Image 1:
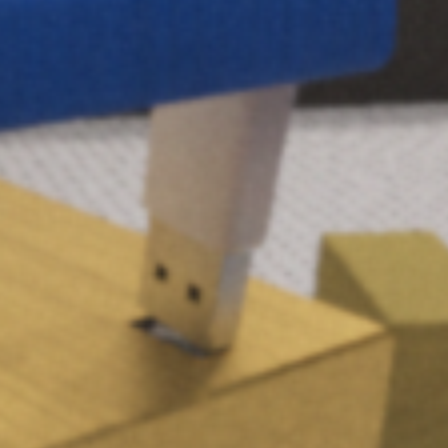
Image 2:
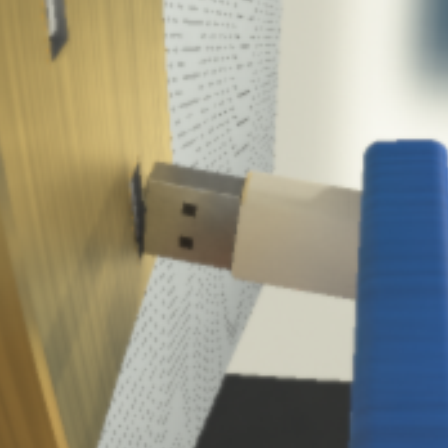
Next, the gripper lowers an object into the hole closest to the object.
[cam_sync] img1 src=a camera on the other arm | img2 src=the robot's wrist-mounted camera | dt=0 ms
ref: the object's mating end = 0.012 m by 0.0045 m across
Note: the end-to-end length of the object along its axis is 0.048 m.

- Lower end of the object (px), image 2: (147, 207)
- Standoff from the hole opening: 1 mm
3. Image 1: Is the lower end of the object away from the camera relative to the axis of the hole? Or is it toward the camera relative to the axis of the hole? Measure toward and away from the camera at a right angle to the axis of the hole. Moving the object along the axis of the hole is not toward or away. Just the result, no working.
Away
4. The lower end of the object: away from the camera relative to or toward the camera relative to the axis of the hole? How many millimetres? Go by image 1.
Away, 1 mm
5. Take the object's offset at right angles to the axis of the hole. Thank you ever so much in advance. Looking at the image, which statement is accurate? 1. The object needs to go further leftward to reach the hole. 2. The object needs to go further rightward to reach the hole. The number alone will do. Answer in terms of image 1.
1
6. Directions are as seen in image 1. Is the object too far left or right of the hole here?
right
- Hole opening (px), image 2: (138, 211)
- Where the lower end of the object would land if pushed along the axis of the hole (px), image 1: (184, 333)
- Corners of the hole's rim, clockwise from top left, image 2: (139, 159), (147, 238), (138, 261), (129, 181)
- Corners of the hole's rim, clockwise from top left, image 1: (124, 323), (157, 313), (234, 348), (200, 359)
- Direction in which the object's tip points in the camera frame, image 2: [-0.98, -0.18, -0.11]
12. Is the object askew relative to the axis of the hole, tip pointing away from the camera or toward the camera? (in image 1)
Away
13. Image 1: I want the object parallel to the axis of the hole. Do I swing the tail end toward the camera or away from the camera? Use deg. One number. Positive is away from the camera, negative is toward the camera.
6
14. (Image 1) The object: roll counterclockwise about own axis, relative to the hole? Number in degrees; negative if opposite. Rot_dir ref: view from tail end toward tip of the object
0
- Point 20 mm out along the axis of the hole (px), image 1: (188, 153)
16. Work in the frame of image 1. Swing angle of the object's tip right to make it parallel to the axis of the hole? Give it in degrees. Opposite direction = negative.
5
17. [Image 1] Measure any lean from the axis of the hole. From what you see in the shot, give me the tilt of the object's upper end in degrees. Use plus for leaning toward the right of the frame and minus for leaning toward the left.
5°
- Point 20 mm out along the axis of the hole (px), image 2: (294, 221)
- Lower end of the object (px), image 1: (185, 325)
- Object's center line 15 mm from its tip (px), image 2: (262, 229)
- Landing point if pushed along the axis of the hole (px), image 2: (140, 207)
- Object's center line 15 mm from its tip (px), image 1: (206, 197)
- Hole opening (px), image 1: (178, 335)
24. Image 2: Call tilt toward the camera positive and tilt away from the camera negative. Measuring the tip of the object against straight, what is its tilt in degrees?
+5°
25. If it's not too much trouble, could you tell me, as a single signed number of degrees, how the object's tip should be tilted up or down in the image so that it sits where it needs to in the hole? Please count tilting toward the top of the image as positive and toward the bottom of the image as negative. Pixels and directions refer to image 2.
-7°
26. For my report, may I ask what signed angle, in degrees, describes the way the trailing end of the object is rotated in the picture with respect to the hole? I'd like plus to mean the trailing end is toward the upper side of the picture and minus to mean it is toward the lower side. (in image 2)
-7°
